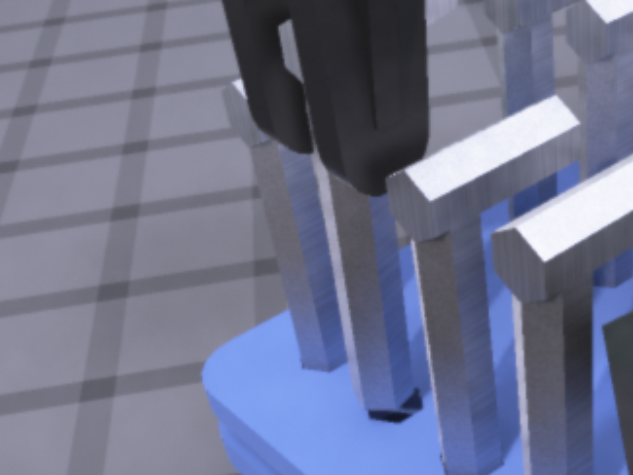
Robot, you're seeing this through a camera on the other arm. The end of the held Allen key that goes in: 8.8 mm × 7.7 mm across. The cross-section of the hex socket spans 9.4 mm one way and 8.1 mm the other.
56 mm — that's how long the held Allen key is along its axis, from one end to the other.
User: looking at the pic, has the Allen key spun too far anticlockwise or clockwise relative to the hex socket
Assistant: anticlockwise
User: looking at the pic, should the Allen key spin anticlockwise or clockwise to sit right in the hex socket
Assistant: clockwise
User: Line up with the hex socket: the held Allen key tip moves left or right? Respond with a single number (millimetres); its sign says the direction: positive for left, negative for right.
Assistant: -1.3
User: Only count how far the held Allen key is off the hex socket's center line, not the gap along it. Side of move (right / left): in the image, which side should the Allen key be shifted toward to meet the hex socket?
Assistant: Right
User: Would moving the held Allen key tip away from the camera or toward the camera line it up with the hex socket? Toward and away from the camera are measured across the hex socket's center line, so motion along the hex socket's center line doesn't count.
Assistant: away
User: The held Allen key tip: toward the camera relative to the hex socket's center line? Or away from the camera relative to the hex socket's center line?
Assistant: toward
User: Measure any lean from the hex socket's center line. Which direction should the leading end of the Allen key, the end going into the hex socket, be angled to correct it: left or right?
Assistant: right
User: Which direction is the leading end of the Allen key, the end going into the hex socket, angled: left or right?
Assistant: left
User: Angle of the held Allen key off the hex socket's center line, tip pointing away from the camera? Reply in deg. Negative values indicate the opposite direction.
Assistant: 1
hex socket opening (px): [394, 403]
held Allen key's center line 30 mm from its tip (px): [358, 211]
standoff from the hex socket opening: 3.1 mm
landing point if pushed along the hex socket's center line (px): [386, 410]
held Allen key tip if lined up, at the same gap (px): [391, 387]
